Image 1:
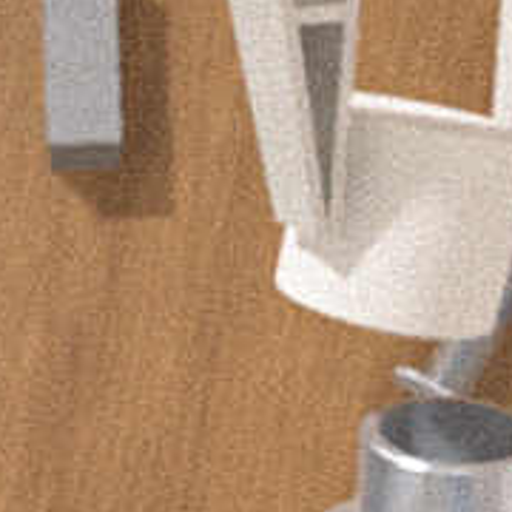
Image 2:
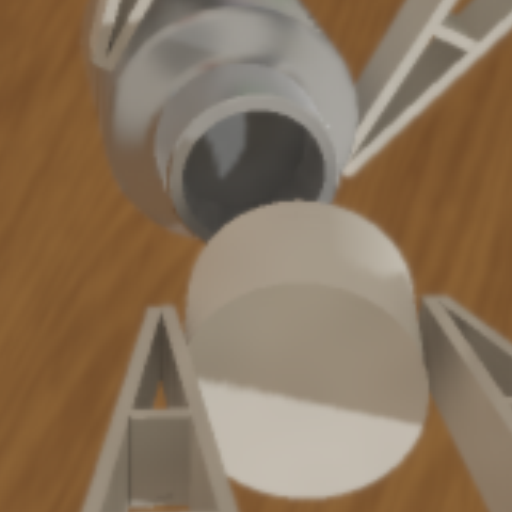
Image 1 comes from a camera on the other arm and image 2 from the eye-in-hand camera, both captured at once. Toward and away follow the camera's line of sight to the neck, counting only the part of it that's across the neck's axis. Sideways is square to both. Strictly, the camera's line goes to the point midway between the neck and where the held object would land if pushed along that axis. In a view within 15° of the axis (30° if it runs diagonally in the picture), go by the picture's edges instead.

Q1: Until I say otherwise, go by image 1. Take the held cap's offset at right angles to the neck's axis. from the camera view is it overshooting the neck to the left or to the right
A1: to the left

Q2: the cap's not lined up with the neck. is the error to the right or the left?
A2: to the left

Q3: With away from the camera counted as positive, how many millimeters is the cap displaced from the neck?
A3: 5.9 mm

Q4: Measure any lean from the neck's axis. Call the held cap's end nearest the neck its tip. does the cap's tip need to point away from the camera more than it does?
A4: yes

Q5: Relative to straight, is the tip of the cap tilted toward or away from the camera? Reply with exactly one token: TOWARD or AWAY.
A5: TOWARD

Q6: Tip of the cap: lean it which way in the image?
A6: Right

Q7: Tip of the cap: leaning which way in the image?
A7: Left

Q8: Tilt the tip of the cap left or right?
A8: Right
